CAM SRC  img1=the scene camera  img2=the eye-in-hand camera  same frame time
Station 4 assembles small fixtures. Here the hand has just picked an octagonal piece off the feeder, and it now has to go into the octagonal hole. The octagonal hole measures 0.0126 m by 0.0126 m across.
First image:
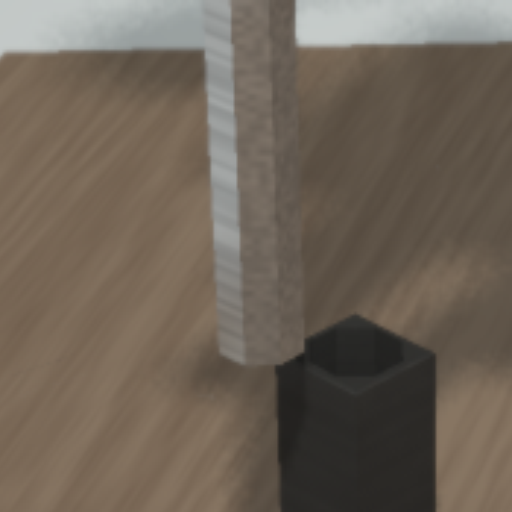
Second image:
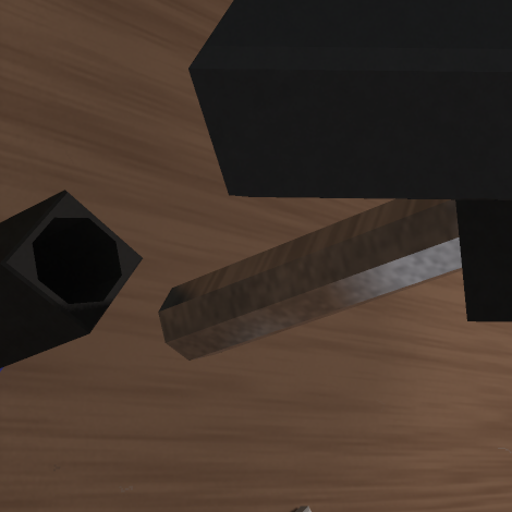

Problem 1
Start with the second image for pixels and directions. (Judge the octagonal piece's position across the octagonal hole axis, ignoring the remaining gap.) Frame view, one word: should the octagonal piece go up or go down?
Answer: up
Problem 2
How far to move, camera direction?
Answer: 7 mm toward the camera.
